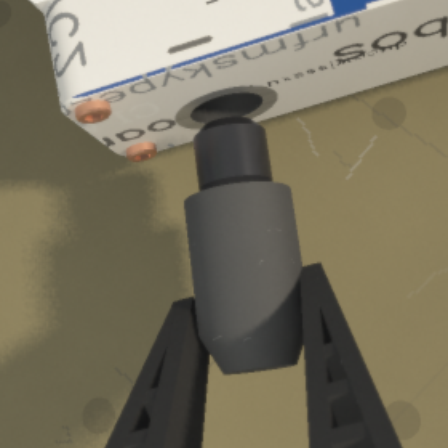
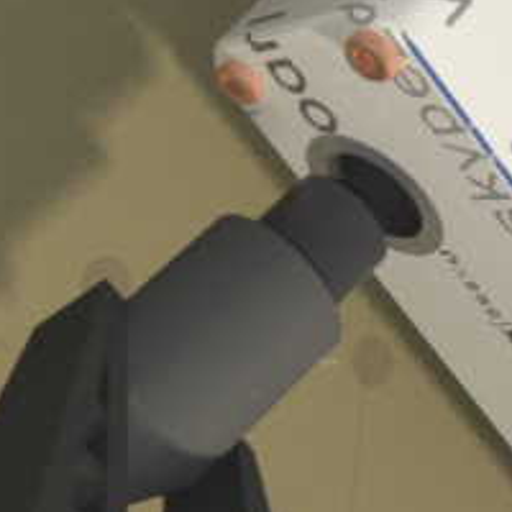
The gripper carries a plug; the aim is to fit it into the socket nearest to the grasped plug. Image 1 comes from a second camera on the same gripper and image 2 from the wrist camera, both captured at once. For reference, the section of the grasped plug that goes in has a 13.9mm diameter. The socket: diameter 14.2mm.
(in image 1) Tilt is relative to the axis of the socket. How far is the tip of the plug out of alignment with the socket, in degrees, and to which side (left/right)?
6 degrees, right
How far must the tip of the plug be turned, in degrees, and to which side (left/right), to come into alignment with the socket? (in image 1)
6 degrees, left
